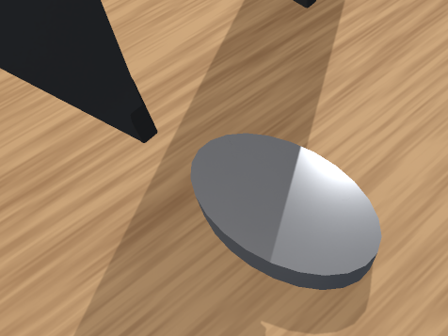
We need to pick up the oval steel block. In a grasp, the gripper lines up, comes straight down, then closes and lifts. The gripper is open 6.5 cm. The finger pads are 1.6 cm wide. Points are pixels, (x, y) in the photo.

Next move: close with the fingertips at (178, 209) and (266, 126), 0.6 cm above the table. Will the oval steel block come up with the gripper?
No.
